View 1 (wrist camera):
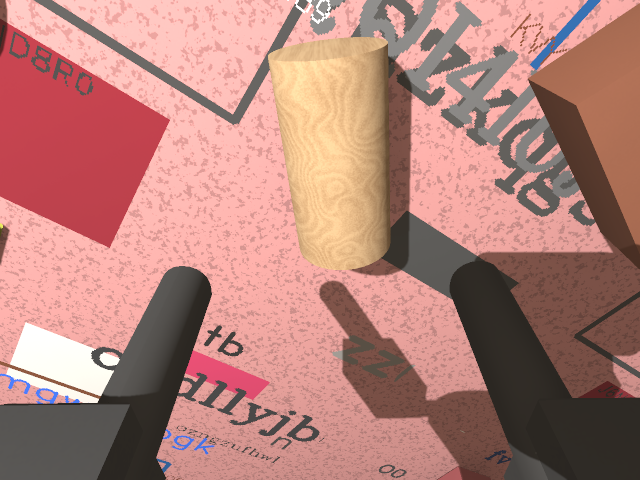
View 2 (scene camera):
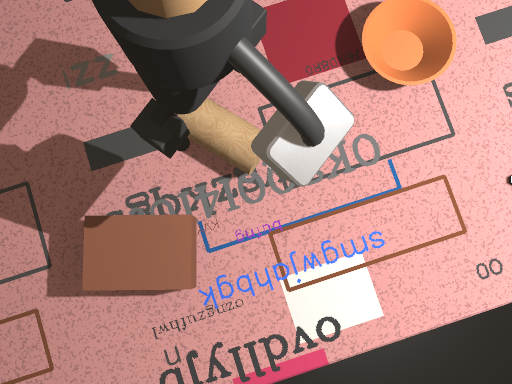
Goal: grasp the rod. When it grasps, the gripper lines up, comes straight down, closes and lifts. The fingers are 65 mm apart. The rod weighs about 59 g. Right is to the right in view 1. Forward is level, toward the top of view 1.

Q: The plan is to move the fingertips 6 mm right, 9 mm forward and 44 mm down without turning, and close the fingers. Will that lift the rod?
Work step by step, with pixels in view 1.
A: Open fingertips: (254, 183) and (438, 179)
Their height above the table: 38 mm
Way in: clear.
The fingers overlap it by 2 mm from their tips.
They meet a corner or a slope.
That's too steep for friction to hold.
Answer: No
